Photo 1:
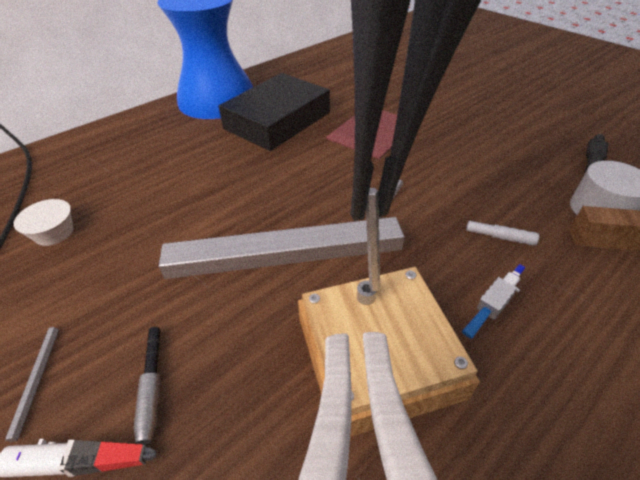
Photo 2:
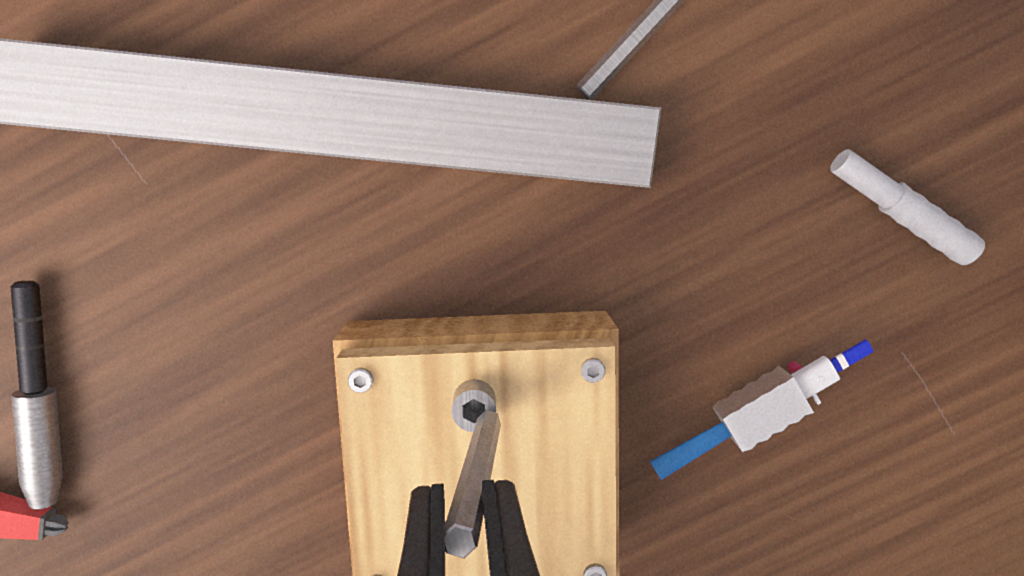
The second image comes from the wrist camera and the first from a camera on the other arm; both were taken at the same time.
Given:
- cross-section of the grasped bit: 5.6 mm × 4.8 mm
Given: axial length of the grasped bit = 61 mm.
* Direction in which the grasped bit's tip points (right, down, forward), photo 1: [0.11, 0.74, 0.66]
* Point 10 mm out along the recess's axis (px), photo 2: [473, 427]
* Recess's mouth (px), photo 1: [367, 288]
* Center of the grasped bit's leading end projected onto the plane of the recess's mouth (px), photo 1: [374, 289]

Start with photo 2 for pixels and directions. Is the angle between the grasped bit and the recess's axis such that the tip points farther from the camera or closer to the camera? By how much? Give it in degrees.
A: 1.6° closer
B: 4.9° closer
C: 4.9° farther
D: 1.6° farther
C

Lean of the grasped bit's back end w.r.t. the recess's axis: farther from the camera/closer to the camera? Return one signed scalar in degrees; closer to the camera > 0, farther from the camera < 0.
4.9
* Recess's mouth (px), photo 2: [473, 411]

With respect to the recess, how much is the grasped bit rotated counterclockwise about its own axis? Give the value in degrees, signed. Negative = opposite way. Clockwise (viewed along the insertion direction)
12.1

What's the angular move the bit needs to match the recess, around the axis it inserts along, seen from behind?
12.1 degrees clockwise

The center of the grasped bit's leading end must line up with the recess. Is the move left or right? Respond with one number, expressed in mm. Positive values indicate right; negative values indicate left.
-4

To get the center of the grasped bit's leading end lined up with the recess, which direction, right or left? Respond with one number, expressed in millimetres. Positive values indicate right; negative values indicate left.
-4
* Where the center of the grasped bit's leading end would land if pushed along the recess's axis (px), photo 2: [489, 418]
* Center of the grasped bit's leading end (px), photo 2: [489, 420]
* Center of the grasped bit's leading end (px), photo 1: [374, 287]
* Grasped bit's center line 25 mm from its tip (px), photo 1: [373, 252]
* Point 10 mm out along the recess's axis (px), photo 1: [368, 276]
